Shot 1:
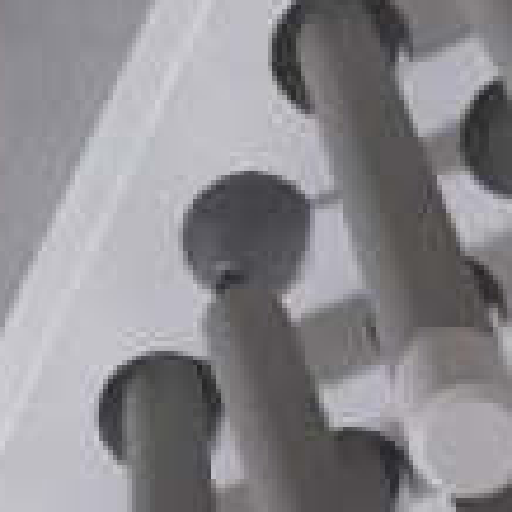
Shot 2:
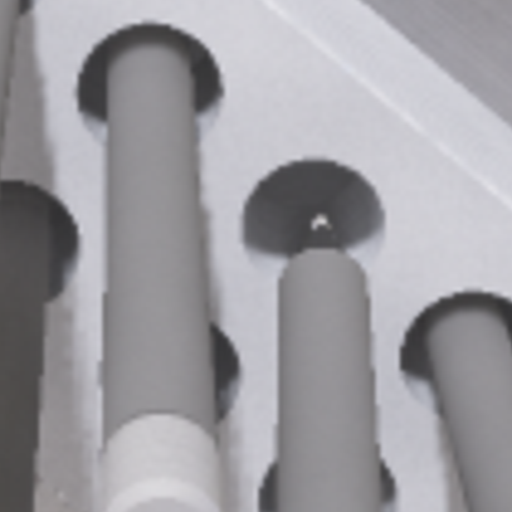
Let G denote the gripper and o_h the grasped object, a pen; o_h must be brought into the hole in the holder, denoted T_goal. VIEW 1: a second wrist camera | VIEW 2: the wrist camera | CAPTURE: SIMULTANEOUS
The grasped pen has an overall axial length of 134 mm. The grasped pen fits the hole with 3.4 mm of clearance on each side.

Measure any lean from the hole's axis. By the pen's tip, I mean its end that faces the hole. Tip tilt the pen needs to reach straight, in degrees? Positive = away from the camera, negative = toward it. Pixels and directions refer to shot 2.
+3°
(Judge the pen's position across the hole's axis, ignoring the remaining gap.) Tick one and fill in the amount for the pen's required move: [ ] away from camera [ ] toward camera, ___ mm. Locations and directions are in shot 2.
Away from camera, 3.3 mm
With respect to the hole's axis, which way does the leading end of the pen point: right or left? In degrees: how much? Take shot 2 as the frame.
right, 4°
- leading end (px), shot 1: (224, 264)
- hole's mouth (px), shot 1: (250, 237)
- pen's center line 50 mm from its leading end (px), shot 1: (292, 463)
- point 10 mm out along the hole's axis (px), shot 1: (256, 268)
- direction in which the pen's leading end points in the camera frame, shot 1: [-0.08, -0.36, 0.93]
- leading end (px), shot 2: (320, 220)
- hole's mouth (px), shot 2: (312, 226)
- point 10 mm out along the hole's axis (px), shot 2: (318, 260)
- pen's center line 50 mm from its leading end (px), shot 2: (327, 443)
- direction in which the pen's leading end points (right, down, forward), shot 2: [0.10, -0.40, 0.91]
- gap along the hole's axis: 6.9 mm
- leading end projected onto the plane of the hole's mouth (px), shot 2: (316, 198)
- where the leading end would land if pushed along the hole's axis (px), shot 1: (221, 243)
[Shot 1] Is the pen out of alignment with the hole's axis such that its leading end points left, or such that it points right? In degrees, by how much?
left, 4°
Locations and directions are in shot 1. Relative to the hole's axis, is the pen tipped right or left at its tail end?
right
